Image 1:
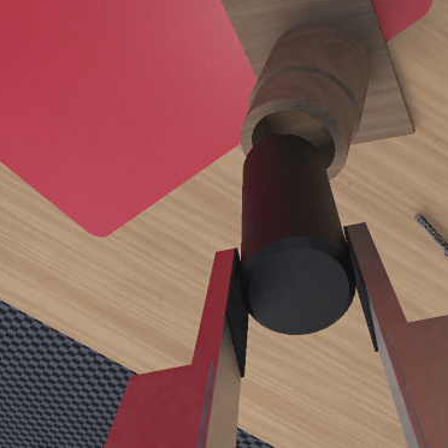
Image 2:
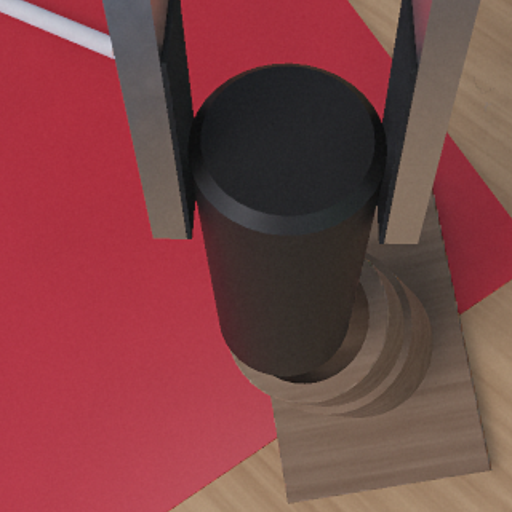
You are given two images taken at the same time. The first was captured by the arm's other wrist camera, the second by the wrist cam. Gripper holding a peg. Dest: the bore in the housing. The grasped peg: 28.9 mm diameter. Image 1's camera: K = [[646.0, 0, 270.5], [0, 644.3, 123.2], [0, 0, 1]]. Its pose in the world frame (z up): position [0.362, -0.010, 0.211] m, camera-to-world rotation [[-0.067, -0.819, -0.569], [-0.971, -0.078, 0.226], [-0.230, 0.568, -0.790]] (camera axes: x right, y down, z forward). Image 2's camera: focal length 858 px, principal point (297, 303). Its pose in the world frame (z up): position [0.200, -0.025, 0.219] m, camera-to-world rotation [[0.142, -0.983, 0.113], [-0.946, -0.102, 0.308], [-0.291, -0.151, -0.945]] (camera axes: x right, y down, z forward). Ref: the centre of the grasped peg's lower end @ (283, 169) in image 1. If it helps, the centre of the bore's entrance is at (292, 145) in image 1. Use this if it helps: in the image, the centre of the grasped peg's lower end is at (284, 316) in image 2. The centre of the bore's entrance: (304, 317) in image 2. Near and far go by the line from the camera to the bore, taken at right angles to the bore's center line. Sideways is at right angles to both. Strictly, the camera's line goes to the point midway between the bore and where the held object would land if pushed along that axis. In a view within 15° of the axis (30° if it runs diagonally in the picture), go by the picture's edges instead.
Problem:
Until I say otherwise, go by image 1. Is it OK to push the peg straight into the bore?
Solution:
Not yet. Swing the peg's back end 10 degrees left and 19 degrees away from the camera, pivoting on its tip. Shift the peg 1.7 mm toward the camera. Then push it straight in.
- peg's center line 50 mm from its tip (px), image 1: (292, 242)
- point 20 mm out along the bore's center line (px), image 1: (281, 180)
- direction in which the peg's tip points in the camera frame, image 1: [-0.03, -0.34, 0.94]
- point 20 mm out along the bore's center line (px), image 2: (277, 305)
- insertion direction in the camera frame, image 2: [0.29, 0.15, 0.94]
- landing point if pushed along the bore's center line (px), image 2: (300, 323)
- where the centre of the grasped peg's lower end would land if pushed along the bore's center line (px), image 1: (290, 149)
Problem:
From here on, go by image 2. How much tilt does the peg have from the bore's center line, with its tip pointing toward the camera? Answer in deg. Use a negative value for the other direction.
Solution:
-11
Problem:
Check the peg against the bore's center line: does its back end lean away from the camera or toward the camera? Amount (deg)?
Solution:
toward, 11 degrees
